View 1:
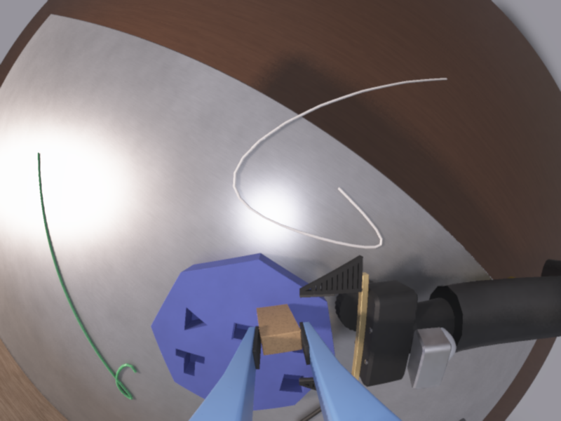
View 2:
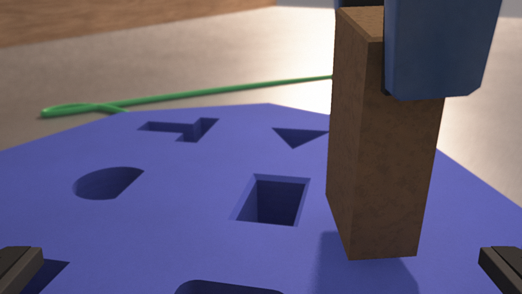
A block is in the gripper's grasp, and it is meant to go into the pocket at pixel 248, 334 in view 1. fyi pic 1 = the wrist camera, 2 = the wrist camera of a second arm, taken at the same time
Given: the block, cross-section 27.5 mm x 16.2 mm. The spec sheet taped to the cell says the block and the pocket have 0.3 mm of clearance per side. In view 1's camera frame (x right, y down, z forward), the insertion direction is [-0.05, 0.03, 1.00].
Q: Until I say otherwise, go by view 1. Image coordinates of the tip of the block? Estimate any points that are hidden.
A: [272, 313]
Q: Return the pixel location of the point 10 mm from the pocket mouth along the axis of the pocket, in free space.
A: [248, 339]
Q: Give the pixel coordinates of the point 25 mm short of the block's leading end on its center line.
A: [276, 326]
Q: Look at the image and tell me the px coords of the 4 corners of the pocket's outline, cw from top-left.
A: [235, 324], [265, 329], [262, 344], [233, 338]
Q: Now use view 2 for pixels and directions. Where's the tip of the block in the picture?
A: [366, 224]
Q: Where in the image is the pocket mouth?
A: [272, 197]
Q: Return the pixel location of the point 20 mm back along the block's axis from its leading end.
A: [373, 157]
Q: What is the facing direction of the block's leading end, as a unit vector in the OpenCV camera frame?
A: [0.02, 0.88, 0.47]
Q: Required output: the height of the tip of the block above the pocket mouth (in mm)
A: 3.9
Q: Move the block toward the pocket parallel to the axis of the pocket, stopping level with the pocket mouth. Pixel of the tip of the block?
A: [365, 237]
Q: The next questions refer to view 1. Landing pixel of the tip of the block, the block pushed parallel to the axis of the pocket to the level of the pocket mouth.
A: [272, 312]
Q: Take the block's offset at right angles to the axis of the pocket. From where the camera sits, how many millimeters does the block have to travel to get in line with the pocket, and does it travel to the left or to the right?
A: 20.0 mm, to the left
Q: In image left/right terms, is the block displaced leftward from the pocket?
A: No
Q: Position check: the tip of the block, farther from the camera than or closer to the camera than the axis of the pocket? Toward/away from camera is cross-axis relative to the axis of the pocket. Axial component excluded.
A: closer
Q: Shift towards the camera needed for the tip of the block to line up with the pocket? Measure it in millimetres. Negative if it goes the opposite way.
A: -26.3
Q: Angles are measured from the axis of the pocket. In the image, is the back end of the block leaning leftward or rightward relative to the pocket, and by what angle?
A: Rightward, 6°
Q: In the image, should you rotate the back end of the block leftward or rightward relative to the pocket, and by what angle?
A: Leftward, 6°
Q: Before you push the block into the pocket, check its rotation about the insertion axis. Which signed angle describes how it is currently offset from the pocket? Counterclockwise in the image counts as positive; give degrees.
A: +17°
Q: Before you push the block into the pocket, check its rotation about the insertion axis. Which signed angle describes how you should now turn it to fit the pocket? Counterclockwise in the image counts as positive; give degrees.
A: -17°
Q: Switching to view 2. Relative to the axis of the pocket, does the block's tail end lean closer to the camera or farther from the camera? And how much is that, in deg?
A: 6 degrees closer
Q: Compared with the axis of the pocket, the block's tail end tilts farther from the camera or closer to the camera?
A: closer
